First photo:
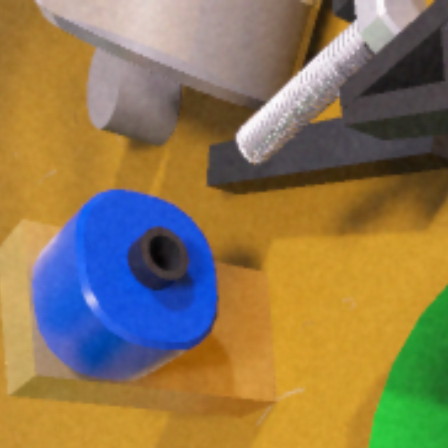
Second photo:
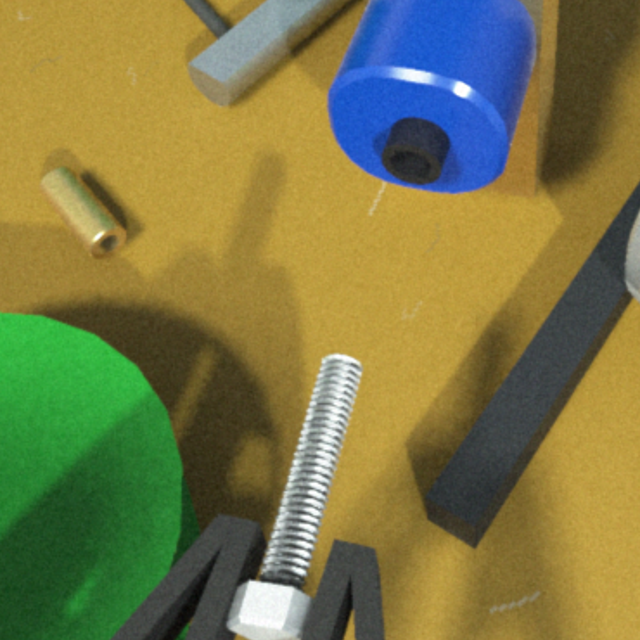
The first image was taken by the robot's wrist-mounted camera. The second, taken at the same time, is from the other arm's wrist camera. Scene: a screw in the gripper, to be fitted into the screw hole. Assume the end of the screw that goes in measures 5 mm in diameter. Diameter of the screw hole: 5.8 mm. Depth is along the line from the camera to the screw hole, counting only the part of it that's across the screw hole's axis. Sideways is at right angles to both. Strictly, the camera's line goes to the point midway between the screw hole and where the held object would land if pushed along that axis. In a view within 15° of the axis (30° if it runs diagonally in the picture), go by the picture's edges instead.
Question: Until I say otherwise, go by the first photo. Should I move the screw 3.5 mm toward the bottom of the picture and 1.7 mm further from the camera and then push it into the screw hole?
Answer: No. Swing the screw's tail end 3.9° nearer to the camera, pivoting on its tip. Then make that move, and guide it straight in.
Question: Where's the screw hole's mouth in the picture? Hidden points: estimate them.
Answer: (165, 253)
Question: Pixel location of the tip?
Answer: (251, 146)
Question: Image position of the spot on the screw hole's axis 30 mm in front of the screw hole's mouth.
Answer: (263, 173)
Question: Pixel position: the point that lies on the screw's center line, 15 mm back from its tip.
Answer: (321, 83)
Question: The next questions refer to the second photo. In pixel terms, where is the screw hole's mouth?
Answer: (411, 164)
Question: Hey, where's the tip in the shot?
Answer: (343, 363)
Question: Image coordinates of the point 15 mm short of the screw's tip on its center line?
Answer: (307, 489)
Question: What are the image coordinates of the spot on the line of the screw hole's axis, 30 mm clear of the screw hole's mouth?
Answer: (343, 353)
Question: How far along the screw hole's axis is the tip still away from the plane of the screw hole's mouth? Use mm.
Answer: 33.1 mm
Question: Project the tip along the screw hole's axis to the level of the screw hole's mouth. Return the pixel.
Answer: (419, 149)
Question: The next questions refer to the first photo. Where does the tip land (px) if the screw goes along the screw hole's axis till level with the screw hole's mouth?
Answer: (144, 240)
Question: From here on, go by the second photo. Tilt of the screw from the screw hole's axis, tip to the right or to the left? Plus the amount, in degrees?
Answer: 3.6° left
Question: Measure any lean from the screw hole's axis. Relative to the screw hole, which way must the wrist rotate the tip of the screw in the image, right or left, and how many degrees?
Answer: Right, 3.6 degrees
